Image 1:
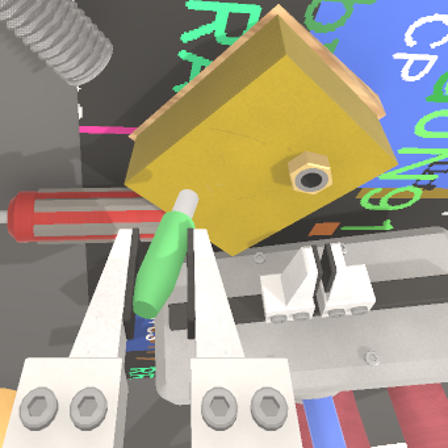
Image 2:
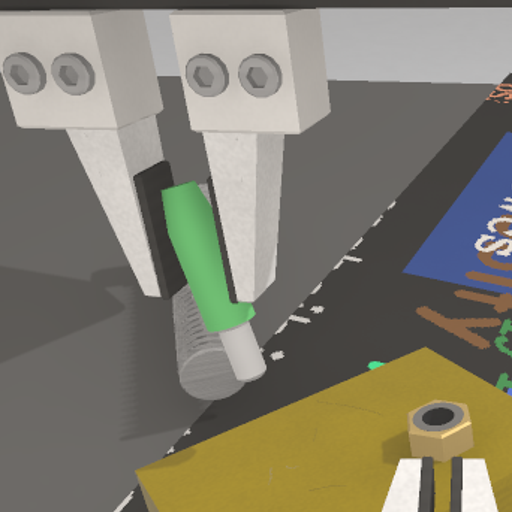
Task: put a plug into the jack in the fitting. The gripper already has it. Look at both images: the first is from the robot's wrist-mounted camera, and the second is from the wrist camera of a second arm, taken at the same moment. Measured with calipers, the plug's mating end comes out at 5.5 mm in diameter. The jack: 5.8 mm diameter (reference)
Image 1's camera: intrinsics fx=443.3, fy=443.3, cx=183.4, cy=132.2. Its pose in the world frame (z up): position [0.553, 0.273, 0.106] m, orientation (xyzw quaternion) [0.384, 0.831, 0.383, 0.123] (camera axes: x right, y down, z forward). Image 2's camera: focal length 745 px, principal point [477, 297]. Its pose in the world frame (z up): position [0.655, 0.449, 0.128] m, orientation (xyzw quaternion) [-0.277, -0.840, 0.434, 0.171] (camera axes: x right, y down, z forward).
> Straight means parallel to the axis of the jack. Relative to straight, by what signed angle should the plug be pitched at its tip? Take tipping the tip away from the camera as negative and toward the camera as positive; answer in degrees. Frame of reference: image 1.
+6°

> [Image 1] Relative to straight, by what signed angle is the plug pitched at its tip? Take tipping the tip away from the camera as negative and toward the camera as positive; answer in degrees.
-6°

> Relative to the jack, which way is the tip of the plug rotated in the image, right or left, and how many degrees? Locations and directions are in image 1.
Right, 10 degrees

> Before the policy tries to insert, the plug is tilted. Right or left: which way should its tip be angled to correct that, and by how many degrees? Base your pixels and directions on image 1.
Left, 10 degrees

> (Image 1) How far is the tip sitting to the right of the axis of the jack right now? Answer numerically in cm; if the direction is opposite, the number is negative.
-3.31
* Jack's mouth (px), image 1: [311, 180]
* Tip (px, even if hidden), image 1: [189, 195]
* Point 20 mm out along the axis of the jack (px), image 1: [323, 238]
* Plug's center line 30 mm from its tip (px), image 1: [153, 286]
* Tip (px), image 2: [253, 377]
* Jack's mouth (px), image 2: [438, 416]
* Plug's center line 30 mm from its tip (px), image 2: [191, 219]
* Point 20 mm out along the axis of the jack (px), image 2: [424, 315]
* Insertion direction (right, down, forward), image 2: [0.09, 0.91, 0.41]
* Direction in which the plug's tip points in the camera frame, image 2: [0.26, 0.92, 0.29]
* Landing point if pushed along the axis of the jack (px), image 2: [262, 414]
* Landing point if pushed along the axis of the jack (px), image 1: [191, 174]

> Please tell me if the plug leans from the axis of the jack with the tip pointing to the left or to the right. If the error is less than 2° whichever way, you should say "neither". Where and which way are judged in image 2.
Right

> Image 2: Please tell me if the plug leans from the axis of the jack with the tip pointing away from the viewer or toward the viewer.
Toward
